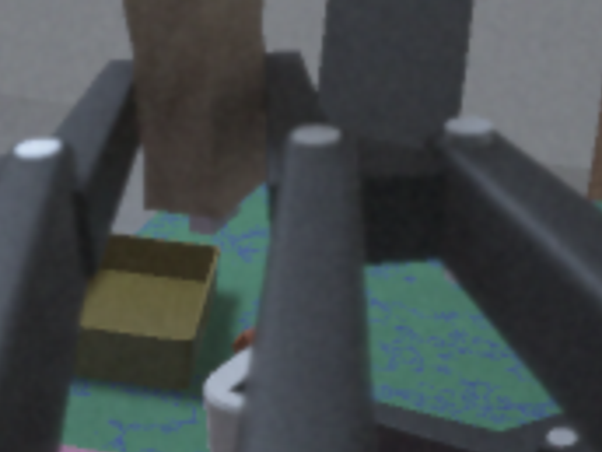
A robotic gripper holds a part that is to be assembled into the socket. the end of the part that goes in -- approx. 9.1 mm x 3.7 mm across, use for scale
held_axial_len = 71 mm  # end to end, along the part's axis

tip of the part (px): (216, 222)
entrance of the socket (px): (255, 380)
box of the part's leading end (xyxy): [191, 210, 239, 235]
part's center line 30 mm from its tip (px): (198, 20)
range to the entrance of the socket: 14.8 cm
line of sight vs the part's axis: 67°
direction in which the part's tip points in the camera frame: [0.07, 0.98, 0.21]
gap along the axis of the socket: 28.7 mm
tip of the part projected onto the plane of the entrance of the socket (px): (226, 384)
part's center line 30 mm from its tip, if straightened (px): (204, 20)
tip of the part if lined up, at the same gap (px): (247, 219)
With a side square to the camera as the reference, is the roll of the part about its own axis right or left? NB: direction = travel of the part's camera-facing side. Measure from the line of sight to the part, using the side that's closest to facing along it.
left
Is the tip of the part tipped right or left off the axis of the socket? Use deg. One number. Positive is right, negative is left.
2
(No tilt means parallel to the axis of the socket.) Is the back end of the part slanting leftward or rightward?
It slants leftward.
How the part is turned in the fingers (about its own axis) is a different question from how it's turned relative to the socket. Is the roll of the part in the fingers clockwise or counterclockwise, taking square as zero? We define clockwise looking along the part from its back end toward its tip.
clockwise
